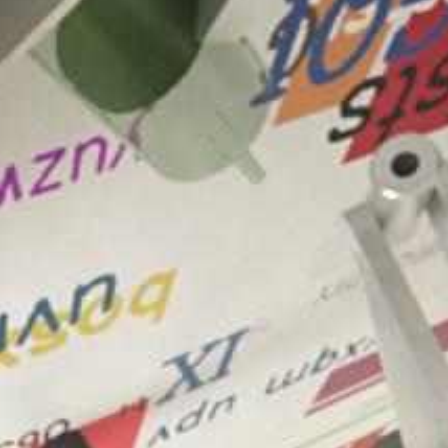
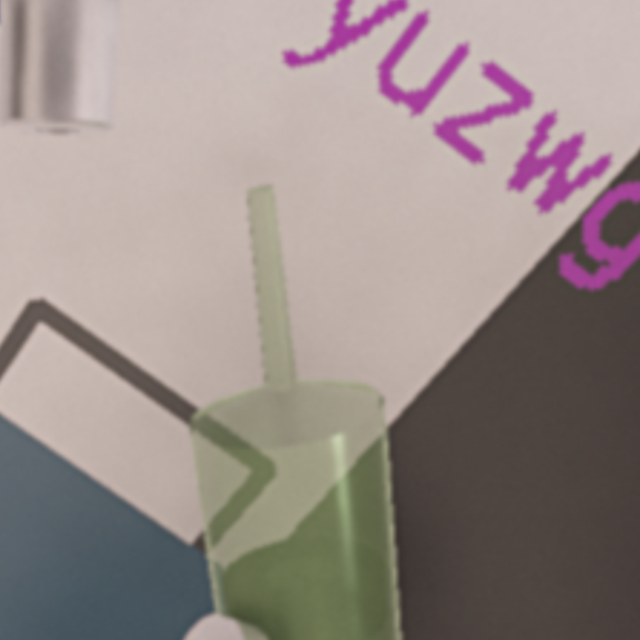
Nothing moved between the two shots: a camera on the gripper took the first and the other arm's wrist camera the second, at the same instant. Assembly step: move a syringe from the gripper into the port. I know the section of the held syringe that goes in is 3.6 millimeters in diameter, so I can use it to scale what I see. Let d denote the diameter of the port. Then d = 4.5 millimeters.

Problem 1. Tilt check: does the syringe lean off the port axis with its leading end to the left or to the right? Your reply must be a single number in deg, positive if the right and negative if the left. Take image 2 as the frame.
-12

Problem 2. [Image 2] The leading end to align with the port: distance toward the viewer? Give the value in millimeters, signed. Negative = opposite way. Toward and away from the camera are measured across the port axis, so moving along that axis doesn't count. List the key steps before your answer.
Image 2: leading end at (259, 188), port at (56, 130)
Image 1: leading end at (258, 176), port at (405, 164)
Let g be the gap along the axis, d the offset away from image 2's camera, and s the offset to the right in image 2
s ≈ 20.2 mm
In image 2 it looks 5.1 mm out along the axis: 0.99 g + 0.11 d - 0.01 s = 5.1
In image 1 it looks -23.0 mm across the axis (right is positive): -0.75 d - 0.66 s = -23.0
Solving: g = 3.9 mm, d = 12.9 mm
Answer: 12.9

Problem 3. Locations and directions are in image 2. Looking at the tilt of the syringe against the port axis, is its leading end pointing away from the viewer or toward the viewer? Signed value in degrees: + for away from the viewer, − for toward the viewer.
-13

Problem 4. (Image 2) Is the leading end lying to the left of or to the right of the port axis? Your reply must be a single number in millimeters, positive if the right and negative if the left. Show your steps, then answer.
Leading end at (259, 188), port at (56, 130)
Gap along the axis ≈ 3.9 mm
Pushed straight in, it lands at (263, 148)
Its miss has a component of 207.6 px to the right
Scale that way ≈ 10.26 px/mm
Offset = 207.6 / 10.26 = 20.2 mm
Answer: 20.2
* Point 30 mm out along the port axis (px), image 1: (431, 74)
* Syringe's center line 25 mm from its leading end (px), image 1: (201, 110)
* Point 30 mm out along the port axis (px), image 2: (44, 450)
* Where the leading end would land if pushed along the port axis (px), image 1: (259, 185)
